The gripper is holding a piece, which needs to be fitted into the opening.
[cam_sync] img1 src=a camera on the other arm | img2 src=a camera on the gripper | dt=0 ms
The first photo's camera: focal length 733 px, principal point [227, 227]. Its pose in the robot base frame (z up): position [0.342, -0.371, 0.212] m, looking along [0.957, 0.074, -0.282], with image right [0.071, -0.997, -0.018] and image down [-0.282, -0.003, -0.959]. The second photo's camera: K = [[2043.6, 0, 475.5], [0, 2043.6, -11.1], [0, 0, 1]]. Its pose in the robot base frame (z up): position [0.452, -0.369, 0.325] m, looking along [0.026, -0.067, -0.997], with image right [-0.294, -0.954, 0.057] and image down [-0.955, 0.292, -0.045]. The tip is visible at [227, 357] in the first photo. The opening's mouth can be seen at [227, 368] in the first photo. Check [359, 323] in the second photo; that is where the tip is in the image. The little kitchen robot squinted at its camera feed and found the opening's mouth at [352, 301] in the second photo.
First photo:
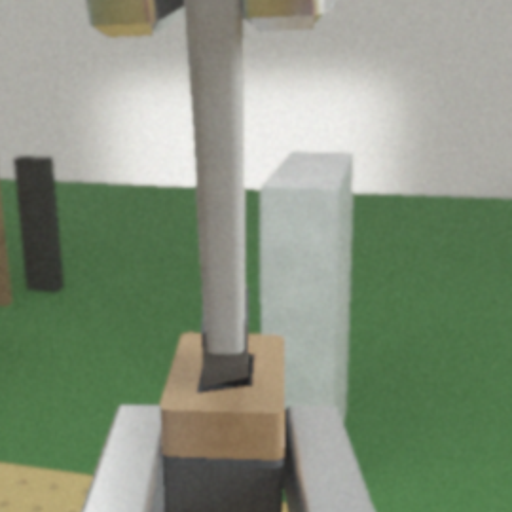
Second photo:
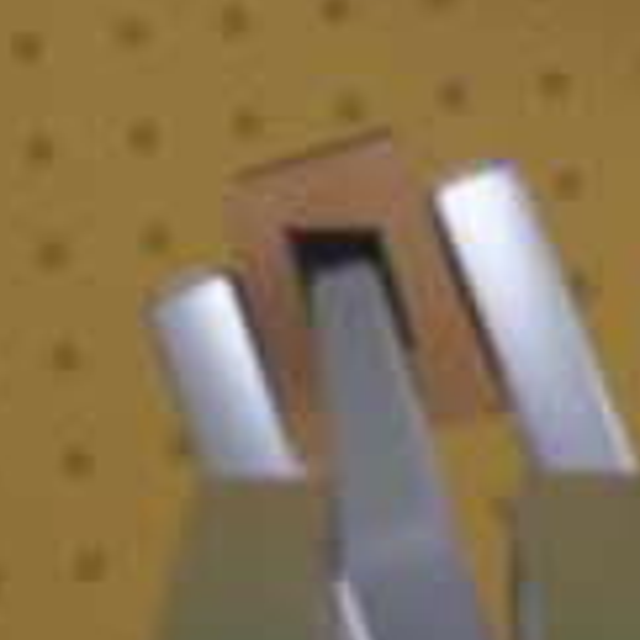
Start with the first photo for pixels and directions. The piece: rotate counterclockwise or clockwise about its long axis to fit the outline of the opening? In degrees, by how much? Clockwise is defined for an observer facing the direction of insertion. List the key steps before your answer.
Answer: Across its tip, its midline runs from [207, 357] to [247, 357]
Matched to the opening, that would run from [207, 357] to [247, 358]
So it's rolled about 2° counterclockwise
Answer: clockwise, 2°
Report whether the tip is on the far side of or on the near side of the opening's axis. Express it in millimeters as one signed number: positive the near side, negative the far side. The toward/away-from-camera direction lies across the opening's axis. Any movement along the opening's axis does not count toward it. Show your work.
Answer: Tip at [227, 357], opening at [227, 368]
Gap along the axis ≈ 2.5 mm
Pushed straight in, it lands at [227, 373]
Its miss has a component of 5.2 px to the near side
Scale that way ≈ 3.37 px/mm
Offset = 5.2 / 3.37 = 1.5 mm
Answer: 1.5
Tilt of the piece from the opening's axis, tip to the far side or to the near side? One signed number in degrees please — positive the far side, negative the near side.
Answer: 12
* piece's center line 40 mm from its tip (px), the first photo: [218, 72]
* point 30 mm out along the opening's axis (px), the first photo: [225, 158]
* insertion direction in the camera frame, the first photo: [0.01, 0.96, 0.28]
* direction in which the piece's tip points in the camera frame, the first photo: [0.02, 0.88, 0.47]
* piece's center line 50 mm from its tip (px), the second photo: [424, 618]
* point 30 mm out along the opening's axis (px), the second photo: [355, 350]
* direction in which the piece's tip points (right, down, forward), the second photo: [-0.12, -0.15, 0.98]
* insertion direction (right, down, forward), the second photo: [-0.07, 0.05, 1.00]
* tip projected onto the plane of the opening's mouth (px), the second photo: [359, 319]
